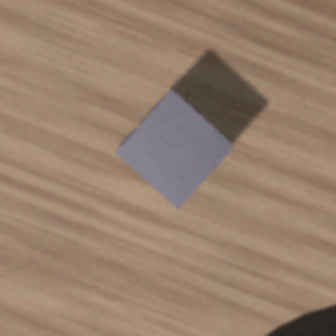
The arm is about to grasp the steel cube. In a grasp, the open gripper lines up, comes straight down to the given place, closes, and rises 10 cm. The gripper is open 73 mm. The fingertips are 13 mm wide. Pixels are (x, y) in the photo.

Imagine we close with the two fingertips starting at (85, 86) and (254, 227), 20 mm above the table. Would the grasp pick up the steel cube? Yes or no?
Yes
